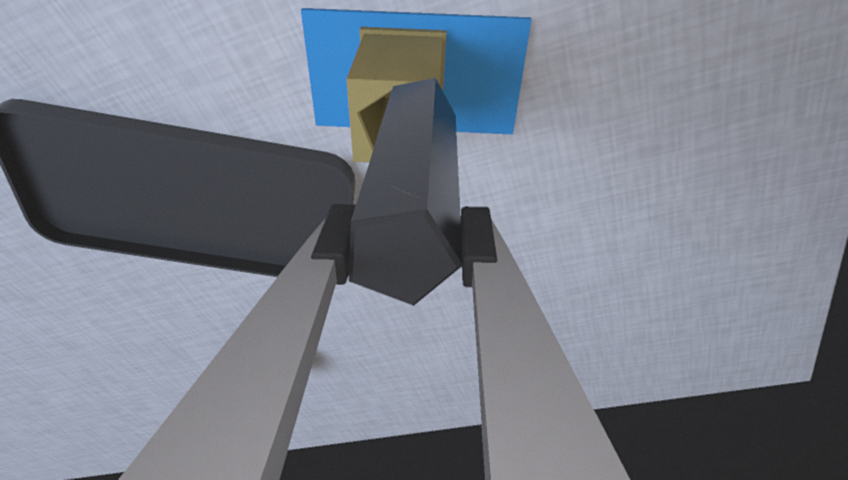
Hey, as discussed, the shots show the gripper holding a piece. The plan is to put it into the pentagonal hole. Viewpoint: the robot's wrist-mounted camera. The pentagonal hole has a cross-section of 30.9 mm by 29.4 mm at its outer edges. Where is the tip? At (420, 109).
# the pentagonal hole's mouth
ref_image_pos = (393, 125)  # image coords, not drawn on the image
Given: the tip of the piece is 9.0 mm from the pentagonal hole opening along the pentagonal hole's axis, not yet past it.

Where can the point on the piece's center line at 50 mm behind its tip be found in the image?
(413, 158)
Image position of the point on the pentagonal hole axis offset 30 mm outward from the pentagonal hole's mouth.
(387, 161)
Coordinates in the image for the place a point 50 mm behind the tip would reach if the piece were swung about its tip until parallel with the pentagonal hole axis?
(413, 177)
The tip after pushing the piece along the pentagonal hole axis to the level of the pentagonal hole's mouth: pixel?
(421, 100)
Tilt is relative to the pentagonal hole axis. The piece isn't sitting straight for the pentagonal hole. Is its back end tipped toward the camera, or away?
Toward
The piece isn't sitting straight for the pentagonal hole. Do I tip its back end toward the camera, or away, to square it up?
Away
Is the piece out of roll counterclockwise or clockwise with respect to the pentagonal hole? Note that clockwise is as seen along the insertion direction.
Clockwise
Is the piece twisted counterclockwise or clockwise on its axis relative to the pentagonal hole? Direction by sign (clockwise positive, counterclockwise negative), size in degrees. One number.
23
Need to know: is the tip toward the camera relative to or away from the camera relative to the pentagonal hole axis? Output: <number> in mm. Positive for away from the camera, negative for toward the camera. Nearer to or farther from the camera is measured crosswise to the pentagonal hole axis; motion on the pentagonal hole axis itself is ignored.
-14.1
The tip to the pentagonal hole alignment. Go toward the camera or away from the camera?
Away
